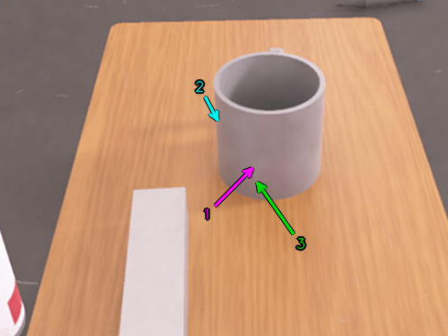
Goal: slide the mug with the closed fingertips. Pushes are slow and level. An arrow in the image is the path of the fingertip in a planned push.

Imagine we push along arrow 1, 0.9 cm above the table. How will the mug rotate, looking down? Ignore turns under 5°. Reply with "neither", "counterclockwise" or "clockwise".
neither
